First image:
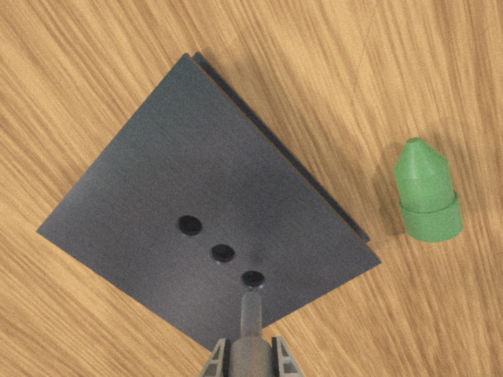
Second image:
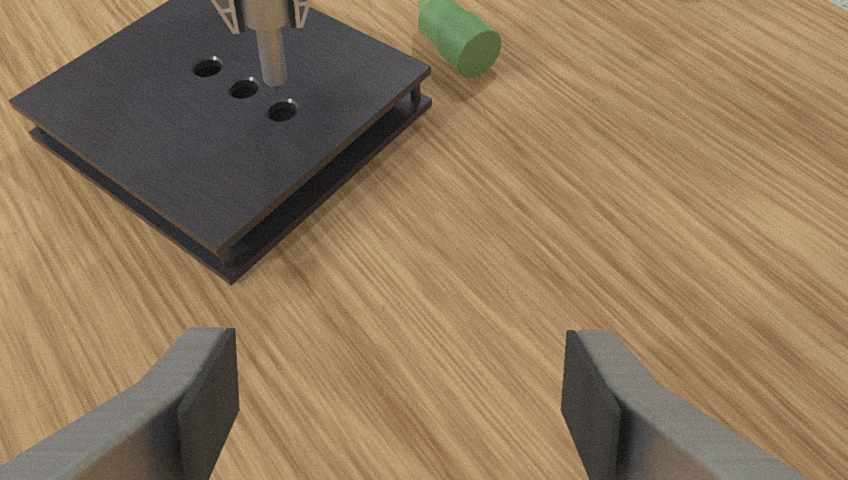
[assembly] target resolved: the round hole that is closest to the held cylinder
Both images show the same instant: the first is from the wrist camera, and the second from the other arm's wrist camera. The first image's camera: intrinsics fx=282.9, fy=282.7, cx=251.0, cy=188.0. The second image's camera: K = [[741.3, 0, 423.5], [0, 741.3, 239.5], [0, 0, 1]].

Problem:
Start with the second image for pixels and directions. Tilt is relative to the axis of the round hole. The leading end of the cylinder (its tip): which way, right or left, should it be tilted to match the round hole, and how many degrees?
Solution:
Right, 4°

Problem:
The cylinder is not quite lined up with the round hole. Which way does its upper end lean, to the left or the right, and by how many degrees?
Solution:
To the right, 4°

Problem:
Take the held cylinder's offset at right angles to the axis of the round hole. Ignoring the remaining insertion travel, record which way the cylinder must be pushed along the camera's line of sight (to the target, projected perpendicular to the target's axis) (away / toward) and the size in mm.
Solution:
Toward, 2.2 mm

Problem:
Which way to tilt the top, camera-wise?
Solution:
Toward the camera.
